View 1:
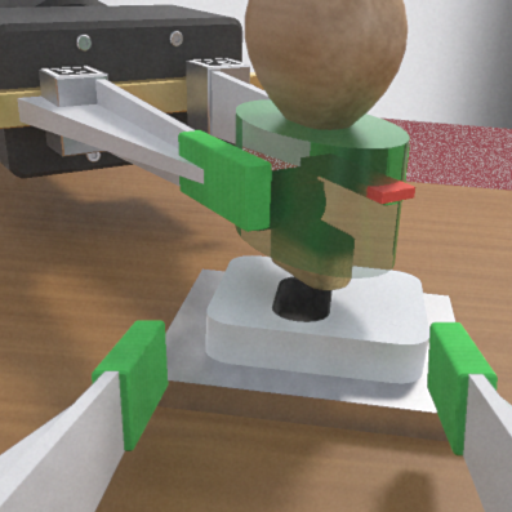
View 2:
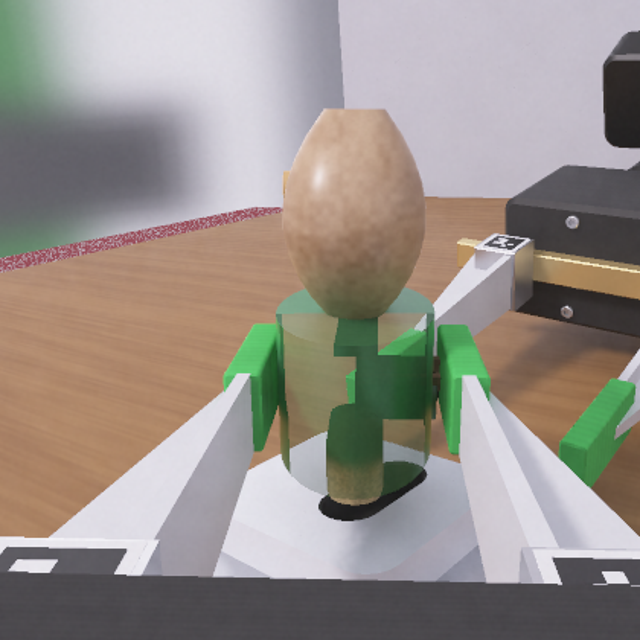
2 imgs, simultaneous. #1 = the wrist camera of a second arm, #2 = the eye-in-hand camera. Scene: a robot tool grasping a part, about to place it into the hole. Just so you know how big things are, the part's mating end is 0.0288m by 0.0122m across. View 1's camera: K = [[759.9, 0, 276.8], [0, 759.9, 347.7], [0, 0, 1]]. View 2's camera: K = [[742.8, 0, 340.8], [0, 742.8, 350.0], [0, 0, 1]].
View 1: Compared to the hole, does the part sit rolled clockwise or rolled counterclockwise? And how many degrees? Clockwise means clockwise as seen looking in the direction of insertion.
39° counterclockwise
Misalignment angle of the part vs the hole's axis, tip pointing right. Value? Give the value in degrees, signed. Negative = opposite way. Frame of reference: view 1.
2
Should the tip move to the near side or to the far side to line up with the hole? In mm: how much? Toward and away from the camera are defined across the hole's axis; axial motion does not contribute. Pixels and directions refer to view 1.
5.4 mm to the near side
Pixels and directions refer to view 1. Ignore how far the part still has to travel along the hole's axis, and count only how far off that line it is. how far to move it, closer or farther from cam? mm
closer, 5.4 mm
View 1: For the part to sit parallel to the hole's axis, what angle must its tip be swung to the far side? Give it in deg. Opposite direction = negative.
-3
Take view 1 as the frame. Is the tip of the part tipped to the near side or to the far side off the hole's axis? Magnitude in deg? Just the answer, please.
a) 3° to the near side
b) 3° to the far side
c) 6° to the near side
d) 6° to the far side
b
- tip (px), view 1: x=309, y=270
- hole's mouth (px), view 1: x=303, y=297
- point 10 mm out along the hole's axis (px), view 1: x=306, y=261
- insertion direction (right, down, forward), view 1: [-0.08, 0.89, 0.44]
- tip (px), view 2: x=355, y=475
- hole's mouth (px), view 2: x=374, y=488
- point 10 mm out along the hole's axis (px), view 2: x=372, y=450
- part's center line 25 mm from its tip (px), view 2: x=355, y=370
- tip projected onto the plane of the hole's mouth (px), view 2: x=357, y=497
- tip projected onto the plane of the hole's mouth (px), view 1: x=307, y=290
